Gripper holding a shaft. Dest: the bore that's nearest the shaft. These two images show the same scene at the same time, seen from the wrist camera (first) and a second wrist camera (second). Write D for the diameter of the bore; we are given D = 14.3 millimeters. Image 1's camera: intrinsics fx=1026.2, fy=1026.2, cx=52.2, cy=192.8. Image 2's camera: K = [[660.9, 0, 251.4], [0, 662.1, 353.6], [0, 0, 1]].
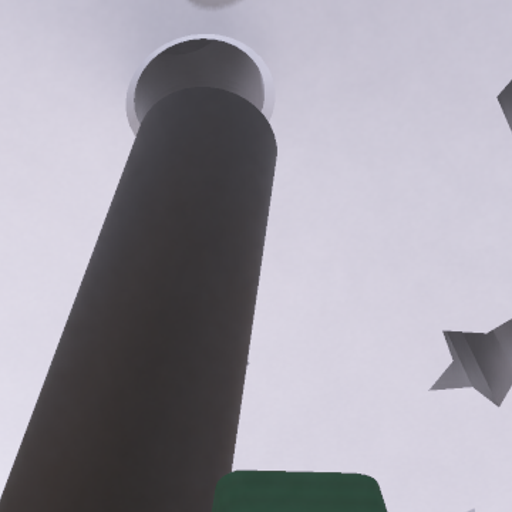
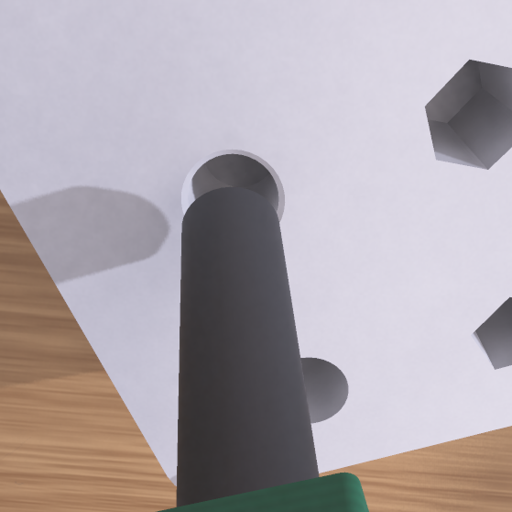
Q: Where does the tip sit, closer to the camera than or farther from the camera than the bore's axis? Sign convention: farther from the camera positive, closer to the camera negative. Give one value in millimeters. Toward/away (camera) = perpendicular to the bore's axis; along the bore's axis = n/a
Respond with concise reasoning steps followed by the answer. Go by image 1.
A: Image 1: tip at [208, 139], bore at [200, 102]
Image 2: tip at [230, 221], bore at [233, 201]
Let g be the gap along the axis, d the offset away from image 1's camera, and s the offset to the right in image 1
s ≈ 0.0 mm
In image 1 it looks 3.9 mm out along the axis: 0.48 g + 0.88 d = 3.9
In image 2 it looks 2.9 mm out along the axis: 0.35 g - 0.62 d - 0.7 s = 2.9
Solving: g = 8.2 mm, d = 0.0 mm
=> 0.0

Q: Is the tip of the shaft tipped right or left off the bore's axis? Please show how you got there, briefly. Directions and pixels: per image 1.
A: Tip at [208, 139]
30 mm back along its center line: [159, 327]
If it were straight, that would be at [251, 332]
The difference has a component of 88.1 px left
At about 12.89 px/mm, that's 88.1 / 12.89 = 6.8 mm
Its rear end leans asin(6.8 / 30) = 13° that way, so its tip points right
=> Right

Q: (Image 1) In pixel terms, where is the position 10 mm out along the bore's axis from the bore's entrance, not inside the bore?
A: [210, 149]

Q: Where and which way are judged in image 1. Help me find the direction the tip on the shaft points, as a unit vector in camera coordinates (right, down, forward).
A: [0.25, -0.53, 0.81]

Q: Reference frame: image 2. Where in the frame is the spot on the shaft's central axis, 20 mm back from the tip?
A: [236, 314]

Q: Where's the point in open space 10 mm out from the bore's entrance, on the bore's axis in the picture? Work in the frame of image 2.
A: [229, 226]

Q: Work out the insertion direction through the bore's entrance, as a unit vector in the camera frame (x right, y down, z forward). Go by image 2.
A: [0.02, -0.55, 0.84]

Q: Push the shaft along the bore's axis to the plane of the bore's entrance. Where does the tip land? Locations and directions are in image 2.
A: [232, 201]

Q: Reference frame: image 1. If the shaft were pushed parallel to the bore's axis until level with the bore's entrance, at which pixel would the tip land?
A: [199, 102]

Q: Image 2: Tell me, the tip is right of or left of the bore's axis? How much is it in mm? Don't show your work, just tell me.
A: 0.0 mm

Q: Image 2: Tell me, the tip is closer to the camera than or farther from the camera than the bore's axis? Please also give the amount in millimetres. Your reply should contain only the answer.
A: 0.0 mm
